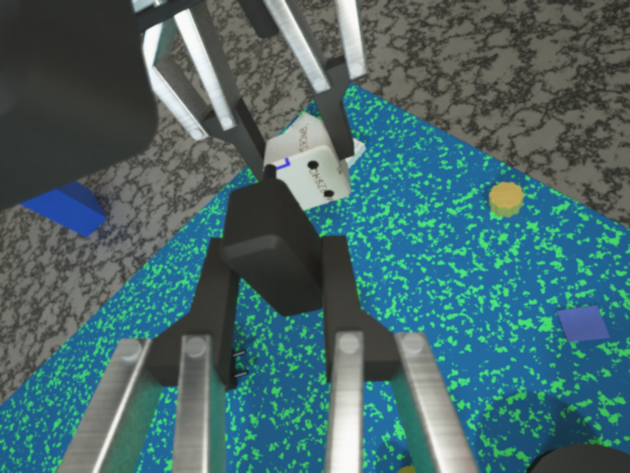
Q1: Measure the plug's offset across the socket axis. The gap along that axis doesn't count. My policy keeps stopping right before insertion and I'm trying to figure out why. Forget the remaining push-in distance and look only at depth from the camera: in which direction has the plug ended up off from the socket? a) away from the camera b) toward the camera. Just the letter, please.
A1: b
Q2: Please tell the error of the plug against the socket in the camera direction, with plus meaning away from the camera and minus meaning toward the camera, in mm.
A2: -23.4 mm
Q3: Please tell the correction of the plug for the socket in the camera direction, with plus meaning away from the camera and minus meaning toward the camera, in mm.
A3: +23.4 mm
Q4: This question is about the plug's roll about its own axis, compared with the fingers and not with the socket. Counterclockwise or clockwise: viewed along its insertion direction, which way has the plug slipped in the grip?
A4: It has slipped counterclockwise in the grip.
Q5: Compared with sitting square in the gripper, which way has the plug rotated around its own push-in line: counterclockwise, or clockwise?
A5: It has rotated counterclockwise, by 22 degrees.
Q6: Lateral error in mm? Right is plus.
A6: -15.3 mm
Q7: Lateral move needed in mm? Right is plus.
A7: 15.3 mm
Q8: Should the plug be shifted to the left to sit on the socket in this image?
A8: No
